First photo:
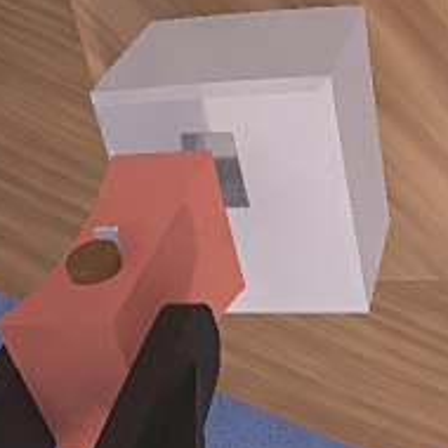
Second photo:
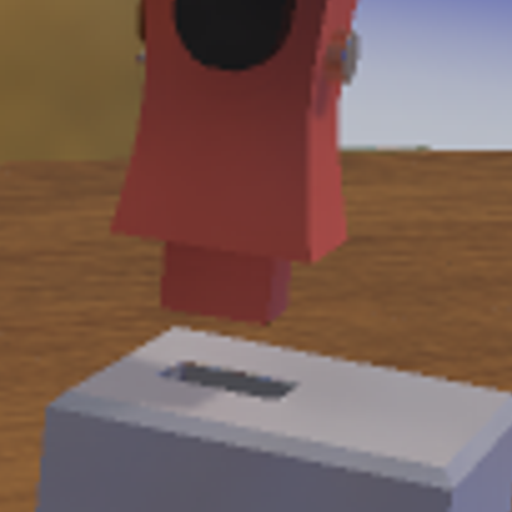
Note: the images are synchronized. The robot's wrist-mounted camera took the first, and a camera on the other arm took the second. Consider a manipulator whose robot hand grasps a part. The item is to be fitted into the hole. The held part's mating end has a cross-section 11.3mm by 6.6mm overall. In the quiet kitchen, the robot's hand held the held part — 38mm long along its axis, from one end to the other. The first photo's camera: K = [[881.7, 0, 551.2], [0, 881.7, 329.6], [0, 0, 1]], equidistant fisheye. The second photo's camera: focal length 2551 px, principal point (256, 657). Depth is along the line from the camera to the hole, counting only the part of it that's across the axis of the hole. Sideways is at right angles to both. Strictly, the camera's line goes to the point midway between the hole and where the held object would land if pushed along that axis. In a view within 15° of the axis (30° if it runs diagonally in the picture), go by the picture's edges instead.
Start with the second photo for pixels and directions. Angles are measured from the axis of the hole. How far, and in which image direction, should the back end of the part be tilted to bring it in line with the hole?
2° to the right
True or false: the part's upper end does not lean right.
true
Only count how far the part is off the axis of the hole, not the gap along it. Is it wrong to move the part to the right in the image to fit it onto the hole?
No
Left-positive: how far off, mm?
1 mm
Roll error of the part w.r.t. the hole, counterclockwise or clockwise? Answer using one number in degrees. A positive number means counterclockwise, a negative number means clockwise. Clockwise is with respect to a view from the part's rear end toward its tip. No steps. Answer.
0
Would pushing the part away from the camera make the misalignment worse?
Yes
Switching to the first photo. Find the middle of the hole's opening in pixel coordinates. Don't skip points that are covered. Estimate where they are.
(214, 171)
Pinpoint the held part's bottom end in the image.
(198, 190)
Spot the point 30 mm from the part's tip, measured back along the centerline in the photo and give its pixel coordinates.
(113, 345)
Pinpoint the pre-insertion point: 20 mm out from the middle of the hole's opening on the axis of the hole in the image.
(167, 263)
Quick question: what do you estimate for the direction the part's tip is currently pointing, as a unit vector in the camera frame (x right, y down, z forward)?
[0.01, -0.67, 0.75]
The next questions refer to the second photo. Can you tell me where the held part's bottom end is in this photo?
(223, 310)
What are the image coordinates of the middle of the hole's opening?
(229, 380)
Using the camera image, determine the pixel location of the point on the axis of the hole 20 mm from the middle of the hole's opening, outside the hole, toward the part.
(253, 182)
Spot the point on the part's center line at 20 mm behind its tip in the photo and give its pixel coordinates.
(241, 109)
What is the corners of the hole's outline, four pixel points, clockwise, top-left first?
(159, 376), (183, 360), (298, 383), (276, 400)
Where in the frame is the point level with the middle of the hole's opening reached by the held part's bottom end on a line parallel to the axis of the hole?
(215, 376)
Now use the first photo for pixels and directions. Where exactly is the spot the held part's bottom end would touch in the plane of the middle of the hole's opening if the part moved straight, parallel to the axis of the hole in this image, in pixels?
(214, 162)
